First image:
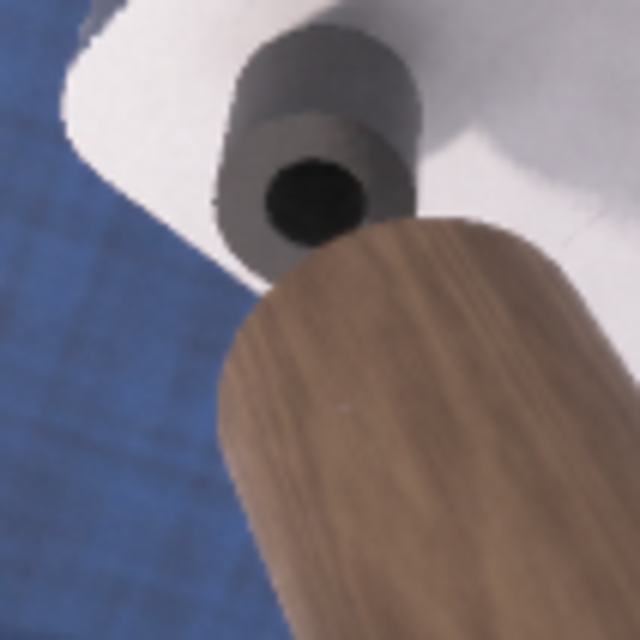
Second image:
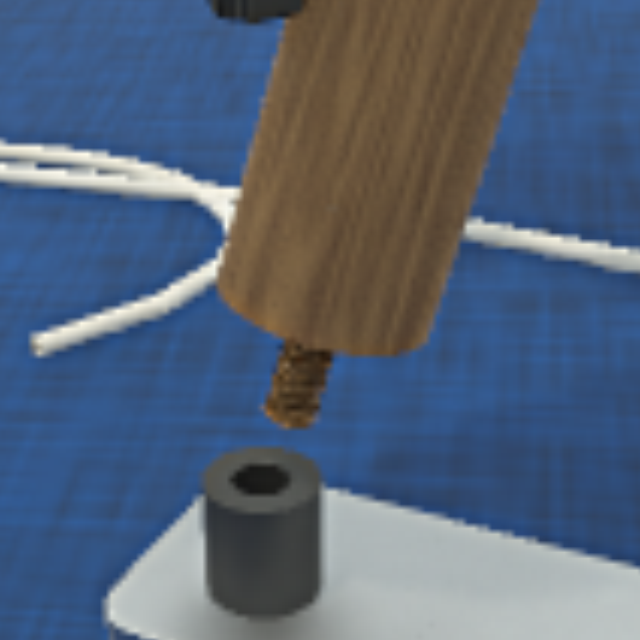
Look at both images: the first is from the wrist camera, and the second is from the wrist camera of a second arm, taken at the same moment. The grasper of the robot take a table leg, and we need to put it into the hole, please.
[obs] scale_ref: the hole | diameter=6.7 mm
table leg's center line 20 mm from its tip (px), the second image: (337, 254)
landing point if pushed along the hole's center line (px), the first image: (359, 222)
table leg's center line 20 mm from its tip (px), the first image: (435, 441)
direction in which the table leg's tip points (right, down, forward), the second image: [-0.17, 0.83, 0.53]
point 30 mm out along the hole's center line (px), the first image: (287, 442)
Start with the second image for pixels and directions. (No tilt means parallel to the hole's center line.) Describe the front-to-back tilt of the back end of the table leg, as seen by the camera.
Leaning away from the camera
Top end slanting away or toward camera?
away
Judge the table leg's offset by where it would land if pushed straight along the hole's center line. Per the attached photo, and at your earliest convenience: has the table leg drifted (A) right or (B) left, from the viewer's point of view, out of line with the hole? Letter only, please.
A
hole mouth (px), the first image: (315, 205)
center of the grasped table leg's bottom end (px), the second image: (288, 416)
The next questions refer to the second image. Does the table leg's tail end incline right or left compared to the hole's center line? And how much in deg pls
15.5° right
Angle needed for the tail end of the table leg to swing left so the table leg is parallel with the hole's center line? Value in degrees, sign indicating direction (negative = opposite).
15.5
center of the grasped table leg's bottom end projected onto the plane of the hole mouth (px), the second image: (289, 480)
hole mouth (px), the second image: (261, 478)
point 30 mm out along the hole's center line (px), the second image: (255, 242)
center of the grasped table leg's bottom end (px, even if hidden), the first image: (354, 282)
